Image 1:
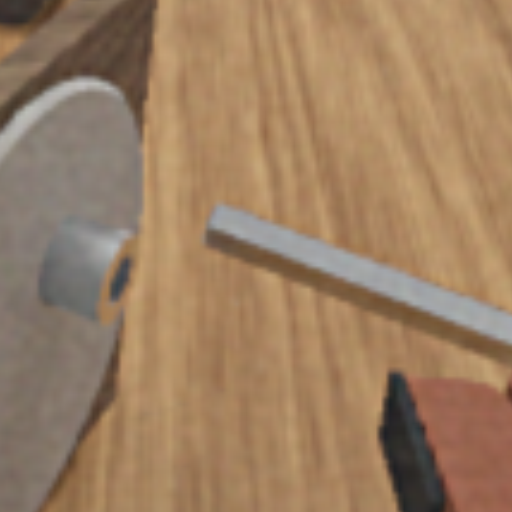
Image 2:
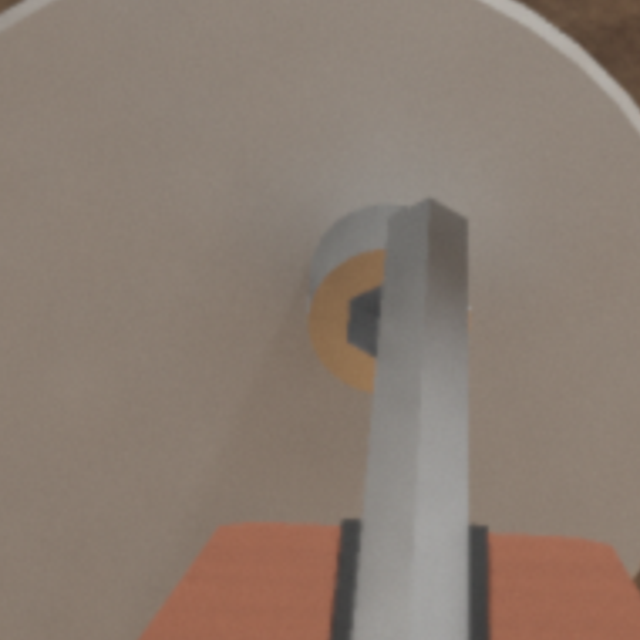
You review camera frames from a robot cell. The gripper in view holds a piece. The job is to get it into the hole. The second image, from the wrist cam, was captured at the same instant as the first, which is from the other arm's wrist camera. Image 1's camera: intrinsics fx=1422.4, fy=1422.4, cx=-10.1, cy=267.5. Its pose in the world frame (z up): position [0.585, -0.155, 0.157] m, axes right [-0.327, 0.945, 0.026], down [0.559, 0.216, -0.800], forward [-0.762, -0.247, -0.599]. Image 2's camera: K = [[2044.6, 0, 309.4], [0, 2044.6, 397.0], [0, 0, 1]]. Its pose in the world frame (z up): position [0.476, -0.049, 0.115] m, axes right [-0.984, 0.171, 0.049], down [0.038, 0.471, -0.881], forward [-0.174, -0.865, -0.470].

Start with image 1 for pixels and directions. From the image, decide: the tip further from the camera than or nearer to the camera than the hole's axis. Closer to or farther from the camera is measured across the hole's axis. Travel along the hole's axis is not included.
nearer
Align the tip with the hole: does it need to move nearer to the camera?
no
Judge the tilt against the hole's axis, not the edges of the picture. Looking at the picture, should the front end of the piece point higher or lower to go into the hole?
lower
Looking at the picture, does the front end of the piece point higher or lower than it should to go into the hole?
higher
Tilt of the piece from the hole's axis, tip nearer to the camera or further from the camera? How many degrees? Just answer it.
1 degree further
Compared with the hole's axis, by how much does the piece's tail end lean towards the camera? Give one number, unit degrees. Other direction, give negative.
+1
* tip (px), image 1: (212, 223)
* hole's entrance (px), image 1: (120, 279)
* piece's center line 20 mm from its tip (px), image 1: (370, 284)
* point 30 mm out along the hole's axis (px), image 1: (347, 360)
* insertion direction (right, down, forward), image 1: [-0.87, -0.32, 0.39]
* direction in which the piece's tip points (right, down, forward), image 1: [-0.84, -0.36, 0.41]
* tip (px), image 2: (427, 236)
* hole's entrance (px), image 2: (389, 322)
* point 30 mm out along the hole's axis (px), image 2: (397, 534)
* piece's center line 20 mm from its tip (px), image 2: (421, 379)
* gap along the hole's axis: 10.5 mm
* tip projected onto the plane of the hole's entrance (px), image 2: (423, 178)
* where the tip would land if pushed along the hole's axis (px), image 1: (133, 197)
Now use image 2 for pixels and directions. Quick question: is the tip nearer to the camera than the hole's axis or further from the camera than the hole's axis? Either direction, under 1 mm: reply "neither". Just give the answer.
nearer
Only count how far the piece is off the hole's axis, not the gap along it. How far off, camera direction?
11.4 mm too close to the camera.
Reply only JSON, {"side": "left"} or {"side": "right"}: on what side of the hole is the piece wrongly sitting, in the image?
{"side": "right"}
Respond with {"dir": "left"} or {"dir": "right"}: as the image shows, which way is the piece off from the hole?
{"dir": "right"}
